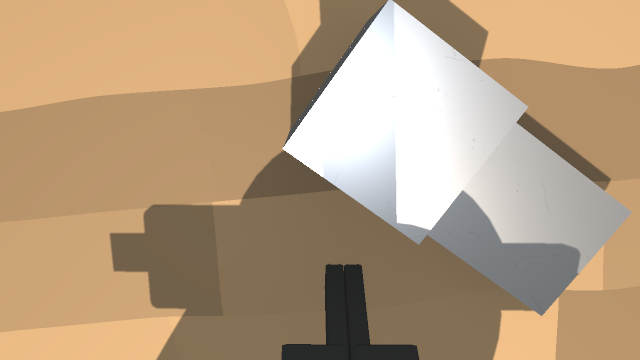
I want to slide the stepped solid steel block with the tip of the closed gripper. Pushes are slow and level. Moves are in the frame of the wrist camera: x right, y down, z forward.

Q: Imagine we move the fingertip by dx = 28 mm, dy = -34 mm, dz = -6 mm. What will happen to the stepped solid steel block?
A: It slides, and turns counterclockwise by about 20° (seen from above).

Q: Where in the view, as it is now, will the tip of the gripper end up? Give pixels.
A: (444, 159)

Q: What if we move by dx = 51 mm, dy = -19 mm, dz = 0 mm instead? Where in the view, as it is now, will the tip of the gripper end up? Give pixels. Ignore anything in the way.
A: (516, 208)

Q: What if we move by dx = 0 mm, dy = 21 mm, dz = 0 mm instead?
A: (342, 345)
